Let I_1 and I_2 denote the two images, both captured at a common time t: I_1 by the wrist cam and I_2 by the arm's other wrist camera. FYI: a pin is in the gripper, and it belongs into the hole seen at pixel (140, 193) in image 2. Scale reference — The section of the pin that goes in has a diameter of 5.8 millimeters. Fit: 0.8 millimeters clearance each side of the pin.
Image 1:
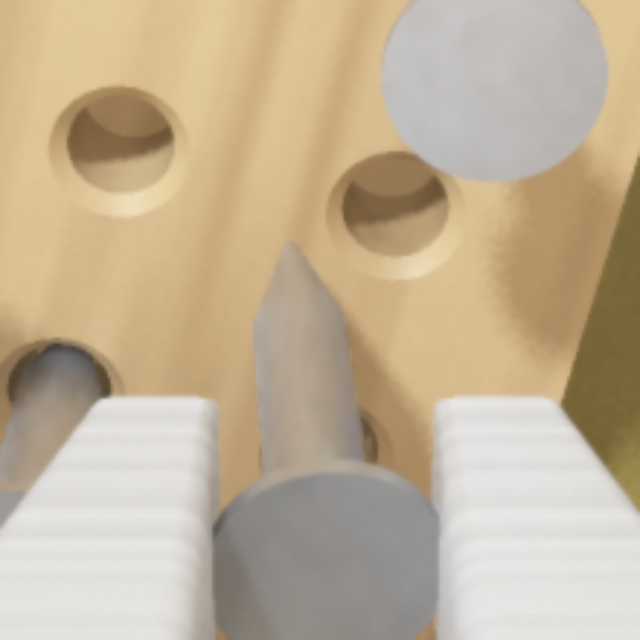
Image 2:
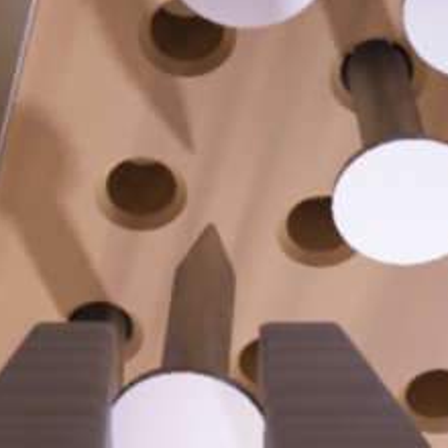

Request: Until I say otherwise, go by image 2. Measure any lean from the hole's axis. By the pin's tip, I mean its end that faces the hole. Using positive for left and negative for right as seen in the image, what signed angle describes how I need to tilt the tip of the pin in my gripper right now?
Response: 5°
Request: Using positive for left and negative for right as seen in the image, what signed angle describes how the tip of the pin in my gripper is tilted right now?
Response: -5°
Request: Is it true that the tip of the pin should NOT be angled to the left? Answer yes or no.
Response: no
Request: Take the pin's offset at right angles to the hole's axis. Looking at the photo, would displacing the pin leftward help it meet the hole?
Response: Yes
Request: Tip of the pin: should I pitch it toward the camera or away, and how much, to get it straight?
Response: Toward, 5°
